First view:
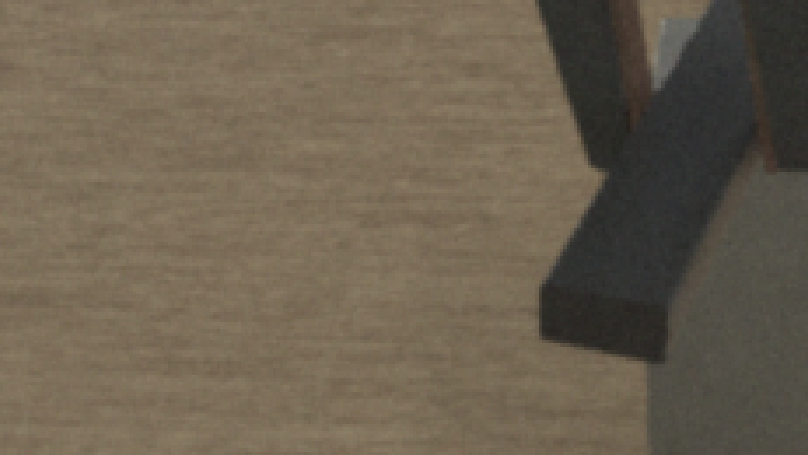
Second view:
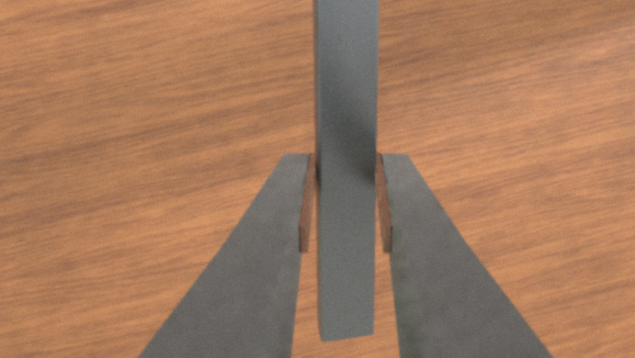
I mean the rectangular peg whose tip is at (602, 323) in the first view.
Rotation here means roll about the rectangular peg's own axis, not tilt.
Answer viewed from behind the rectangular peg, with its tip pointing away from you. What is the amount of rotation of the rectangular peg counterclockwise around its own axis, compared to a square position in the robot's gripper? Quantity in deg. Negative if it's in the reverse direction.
12
